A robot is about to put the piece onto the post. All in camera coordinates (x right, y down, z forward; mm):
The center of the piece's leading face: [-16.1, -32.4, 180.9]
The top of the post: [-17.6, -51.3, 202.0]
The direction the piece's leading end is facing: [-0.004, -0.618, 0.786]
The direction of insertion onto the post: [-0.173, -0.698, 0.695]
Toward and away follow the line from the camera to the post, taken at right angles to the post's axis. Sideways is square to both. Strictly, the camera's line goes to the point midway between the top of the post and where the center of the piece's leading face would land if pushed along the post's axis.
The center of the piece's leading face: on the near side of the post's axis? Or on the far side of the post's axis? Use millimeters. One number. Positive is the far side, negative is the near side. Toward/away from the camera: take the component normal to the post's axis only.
-2

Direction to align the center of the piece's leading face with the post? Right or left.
right

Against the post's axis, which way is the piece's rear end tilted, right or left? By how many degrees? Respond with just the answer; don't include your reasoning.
9 degrees left

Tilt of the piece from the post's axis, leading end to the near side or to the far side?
far side
